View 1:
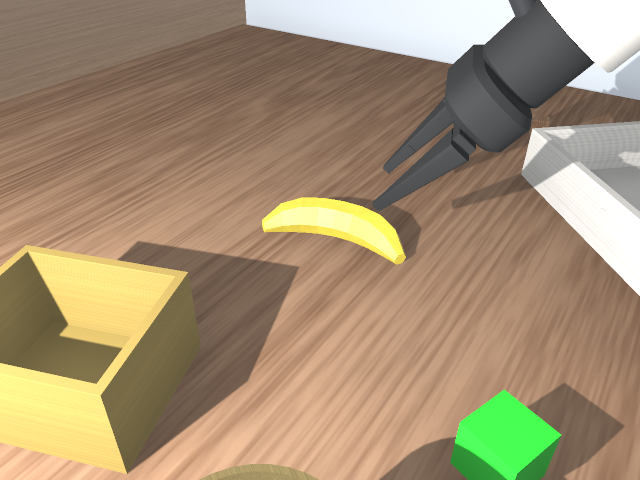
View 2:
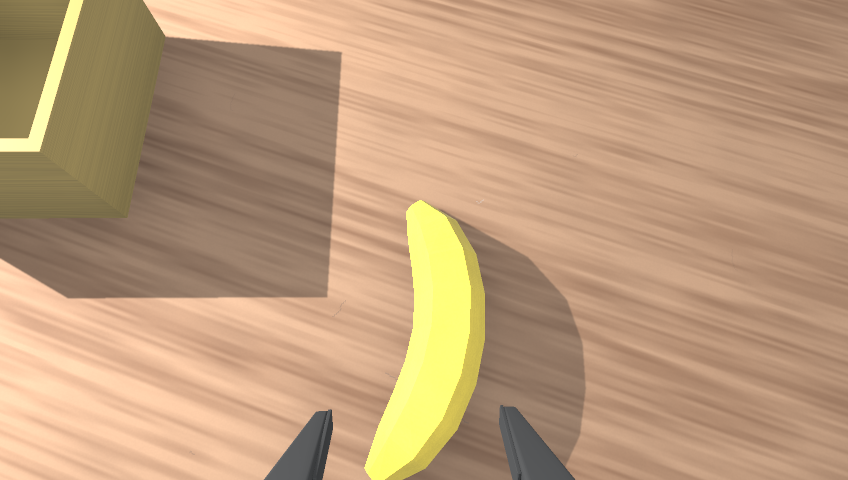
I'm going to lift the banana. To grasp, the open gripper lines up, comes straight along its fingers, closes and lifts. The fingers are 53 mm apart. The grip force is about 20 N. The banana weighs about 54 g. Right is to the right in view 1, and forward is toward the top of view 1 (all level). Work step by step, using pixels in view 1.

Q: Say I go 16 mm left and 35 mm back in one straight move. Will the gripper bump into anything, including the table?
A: Path of the gripper's tip: (381, 187) to (362, 212)
Height above the table: 56 mm to 56 mm
Nothing is in the way.
Answer: No
